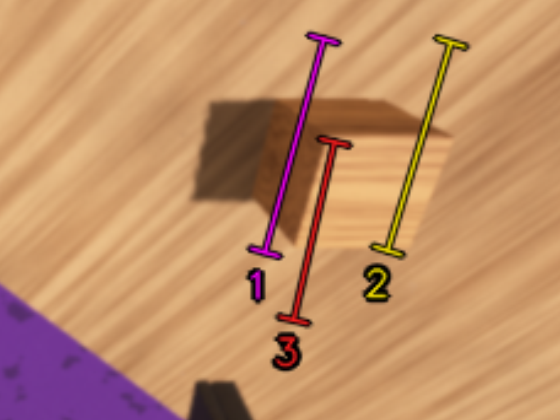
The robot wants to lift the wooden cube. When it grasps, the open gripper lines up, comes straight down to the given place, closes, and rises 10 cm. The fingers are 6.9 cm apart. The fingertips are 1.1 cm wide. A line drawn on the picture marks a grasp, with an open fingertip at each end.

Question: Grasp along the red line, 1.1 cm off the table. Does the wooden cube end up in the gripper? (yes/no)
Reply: no
